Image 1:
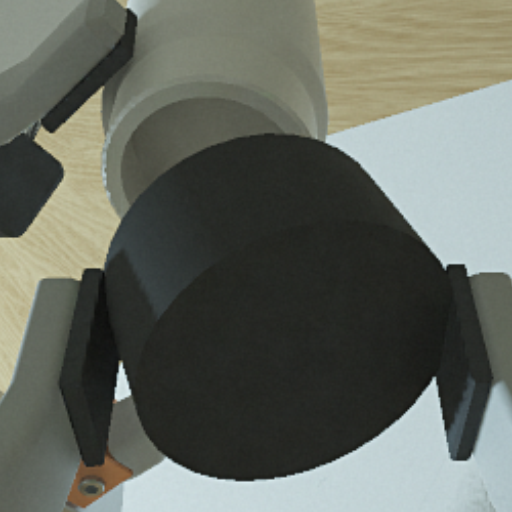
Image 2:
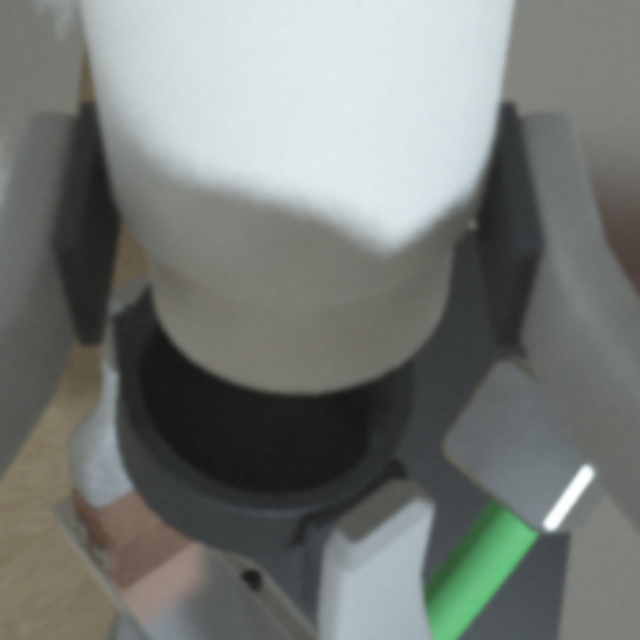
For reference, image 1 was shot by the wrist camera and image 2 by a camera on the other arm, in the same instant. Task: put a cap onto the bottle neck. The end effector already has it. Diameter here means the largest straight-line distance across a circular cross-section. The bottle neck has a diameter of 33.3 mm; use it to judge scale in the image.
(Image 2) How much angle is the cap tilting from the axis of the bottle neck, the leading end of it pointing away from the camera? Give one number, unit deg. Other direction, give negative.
-15
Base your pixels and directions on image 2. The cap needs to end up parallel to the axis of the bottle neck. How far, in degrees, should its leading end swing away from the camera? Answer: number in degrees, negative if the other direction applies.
15
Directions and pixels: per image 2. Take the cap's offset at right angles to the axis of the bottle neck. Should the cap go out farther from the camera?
No
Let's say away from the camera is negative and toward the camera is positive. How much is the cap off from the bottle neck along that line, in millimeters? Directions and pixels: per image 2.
-4.8 mm
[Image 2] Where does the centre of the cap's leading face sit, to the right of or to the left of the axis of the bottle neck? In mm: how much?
Left, 4.0 mm
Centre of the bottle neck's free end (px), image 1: [211, 180]
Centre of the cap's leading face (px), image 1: [251, 269]
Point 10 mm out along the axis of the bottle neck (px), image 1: [208, 218]
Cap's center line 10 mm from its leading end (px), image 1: [275, 315]
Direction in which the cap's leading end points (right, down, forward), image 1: [-0.33, -0.64, 0.69]
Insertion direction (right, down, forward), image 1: [-0.02, -0.69, 0.72]
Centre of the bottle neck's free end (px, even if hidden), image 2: [300, 277]
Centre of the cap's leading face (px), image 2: [270, 364]
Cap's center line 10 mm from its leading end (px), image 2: [259, 392]
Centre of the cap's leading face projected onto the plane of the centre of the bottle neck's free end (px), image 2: [264, 248]
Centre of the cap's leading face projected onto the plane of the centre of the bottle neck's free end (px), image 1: [252, 180]
